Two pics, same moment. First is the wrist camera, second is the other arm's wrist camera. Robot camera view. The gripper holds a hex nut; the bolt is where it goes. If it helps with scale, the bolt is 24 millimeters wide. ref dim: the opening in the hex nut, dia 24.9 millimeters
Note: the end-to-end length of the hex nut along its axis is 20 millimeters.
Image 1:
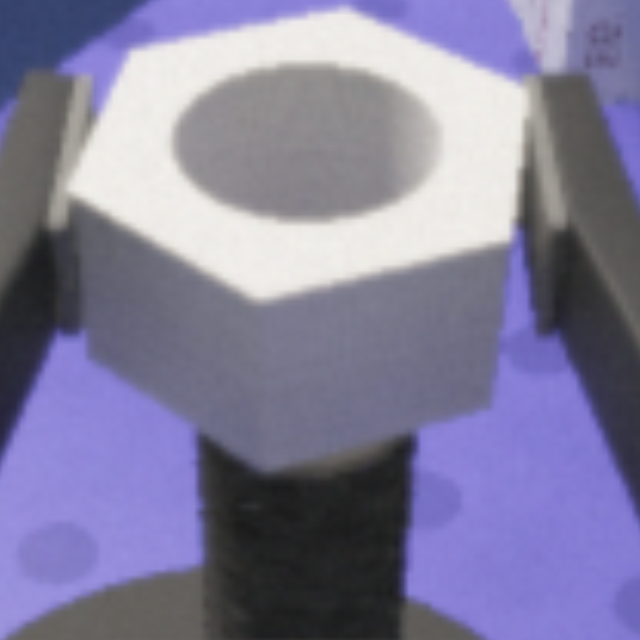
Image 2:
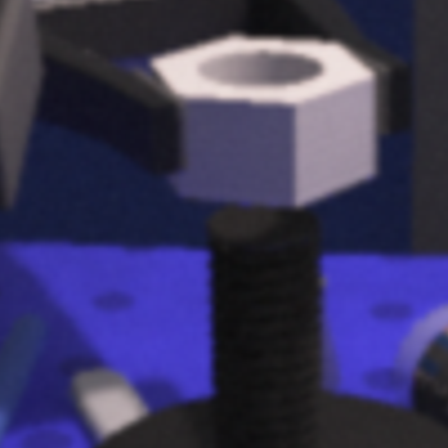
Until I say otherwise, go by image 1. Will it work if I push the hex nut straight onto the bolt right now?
Yes. It's lined up and straight, so push it straight on.

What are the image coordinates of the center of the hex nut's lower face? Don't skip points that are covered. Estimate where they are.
(307, 308)

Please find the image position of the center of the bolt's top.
(307, 389)

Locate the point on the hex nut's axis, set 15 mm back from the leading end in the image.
(307, 185)

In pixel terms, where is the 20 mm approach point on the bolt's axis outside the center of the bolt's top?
(308, 236)

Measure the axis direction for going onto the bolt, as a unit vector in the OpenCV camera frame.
[-0.01, 0.81, 0.59]

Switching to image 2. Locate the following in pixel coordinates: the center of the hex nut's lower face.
(262, 167)

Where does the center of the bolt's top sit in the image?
(263, 220)

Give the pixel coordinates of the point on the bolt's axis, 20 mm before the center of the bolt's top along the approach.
(261, 125)

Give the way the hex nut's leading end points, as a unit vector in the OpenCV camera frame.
[0.00, 0.96, 0.28]

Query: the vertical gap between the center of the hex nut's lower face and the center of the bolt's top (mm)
11 mm

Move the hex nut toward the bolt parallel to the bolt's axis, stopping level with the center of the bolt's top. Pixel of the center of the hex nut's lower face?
(263, 219)

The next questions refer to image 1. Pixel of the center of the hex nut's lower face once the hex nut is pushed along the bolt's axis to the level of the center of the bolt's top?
(306, 390)
